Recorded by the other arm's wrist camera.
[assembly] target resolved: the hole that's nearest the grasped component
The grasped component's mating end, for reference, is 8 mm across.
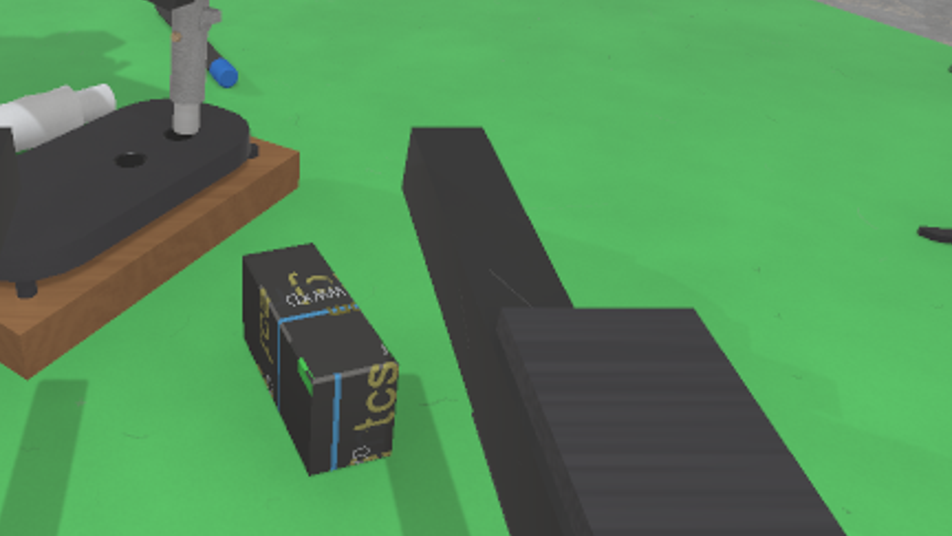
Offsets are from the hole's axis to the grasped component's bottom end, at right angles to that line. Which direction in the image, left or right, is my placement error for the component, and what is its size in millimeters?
Right, 2.2 mm
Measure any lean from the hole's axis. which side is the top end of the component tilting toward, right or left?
right
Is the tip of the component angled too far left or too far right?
Too far left
